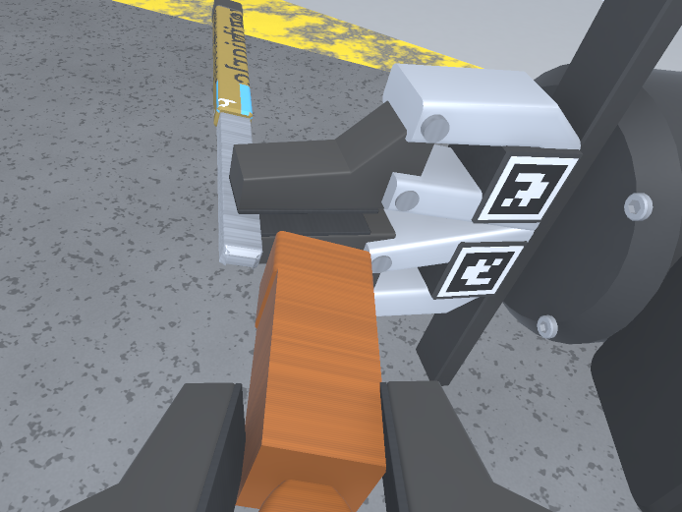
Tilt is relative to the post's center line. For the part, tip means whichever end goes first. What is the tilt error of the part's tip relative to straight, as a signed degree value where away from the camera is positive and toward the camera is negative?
+4°
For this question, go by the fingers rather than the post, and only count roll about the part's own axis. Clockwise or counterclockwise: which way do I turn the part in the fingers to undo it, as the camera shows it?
counterclockwise
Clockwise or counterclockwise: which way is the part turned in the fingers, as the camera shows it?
clockwise
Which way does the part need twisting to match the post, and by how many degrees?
Clockwise, 2°
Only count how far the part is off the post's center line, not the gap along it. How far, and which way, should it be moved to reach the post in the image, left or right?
12 mm left
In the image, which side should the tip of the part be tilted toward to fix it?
Left
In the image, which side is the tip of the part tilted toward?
Right
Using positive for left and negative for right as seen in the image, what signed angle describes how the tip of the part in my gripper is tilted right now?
-8°
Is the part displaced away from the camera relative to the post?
Yes
